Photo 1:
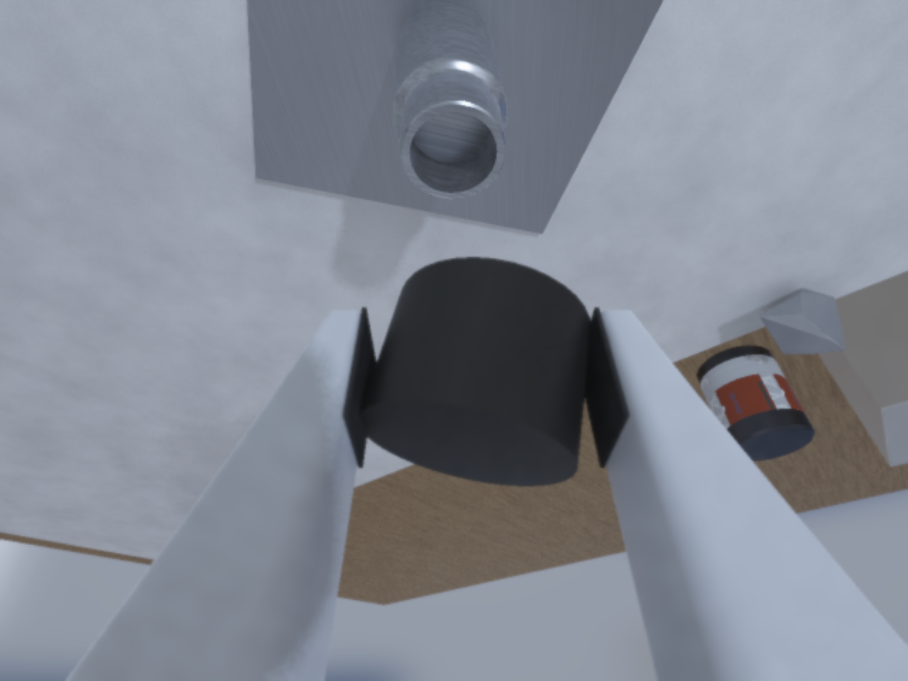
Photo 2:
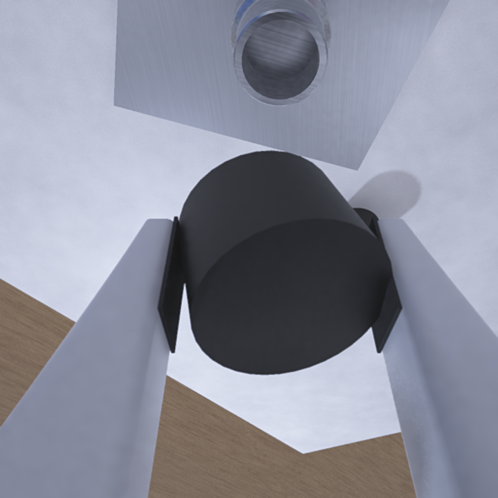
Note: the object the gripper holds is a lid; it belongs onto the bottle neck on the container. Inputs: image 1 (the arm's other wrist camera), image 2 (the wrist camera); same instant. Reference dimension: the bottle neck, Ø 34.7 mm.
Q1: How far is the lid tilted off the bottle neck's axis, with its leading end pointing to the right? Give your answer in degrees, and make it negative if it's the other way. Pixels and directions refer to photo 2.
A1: -15
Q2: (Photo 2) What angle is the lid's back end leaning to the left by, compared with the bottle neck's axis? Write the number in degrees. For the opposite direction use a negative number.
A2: -15
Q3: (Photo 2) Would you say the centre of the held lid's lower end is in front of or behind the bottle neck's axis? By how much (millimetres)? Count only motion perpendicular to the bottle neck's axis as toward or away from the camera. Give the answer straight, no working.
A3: 9.8 mm behind
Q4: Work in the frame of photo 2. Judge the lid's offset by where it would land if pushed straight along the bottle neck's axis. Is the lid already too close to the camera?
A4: No
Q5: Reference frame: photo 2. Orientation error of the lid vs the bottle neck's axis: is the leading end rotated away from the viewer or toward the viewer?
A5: away
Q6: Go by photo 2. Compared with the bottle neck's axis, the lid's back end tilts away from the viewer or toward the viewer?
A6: toward
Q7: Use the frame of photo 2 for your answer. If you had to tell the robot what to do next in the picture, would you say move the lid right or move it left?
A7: I'd say move it right.
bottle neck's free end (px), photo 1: [453, 155]
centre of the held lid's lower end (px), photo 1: [492, 320]
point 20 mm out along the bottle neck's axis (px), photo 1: [456, 191]
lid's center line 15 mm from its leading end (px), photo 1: [478, 383]
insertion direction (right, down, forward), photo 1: [-0.05, -0.78, 0.62]
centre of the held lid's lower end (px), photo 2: [260, 226]
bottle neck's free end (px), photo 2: [280, 62]
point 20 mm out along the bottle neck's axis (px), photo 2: [280, 85]
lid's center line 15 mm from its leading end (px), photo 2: [276, 264]
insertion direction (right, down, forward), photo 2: [0.05, -0.70, 0.72]
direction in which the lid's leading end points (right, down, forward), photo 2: [-0.22, -0.58, 0.79]
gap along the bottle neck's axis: 79.7 mm
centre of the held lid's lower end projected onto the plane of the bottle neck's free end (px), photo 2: [267, 88]
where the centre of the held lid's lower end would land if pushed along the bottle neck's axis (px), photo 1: [468, 125]
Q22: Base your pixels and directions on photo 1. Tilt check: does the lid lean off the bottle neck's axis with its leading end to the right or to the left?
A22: right
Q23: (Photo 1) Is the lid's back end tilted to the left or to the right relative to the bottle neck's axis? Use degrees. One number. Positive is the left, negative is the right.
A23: 16
